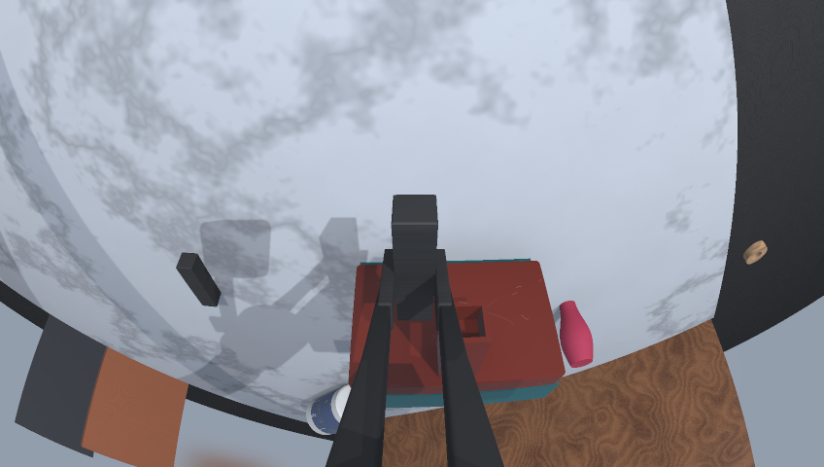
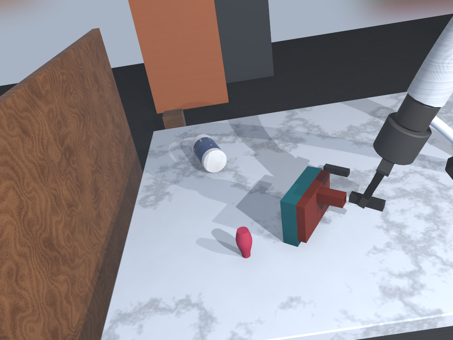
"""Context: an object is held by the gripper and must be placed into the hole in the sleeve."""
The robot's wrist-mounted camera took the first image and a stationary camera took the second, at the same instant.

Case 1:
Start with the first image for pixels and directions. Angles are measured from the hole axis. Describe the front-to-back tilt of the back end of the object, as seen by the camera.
Leaning away from the camera
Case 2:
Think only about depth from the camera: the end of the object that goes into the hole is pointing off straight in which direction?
Toward the camera
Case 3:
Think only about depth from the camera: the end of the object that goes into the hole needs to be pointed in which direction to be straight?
Away from the camera
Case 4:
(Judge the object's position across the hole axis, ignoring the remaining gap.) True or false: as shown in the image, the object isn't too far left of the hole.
False
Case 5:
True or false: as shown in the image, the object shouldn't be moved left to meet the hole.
True
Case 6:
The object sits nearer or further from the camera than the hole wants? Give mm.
Further, 2.8 mm.
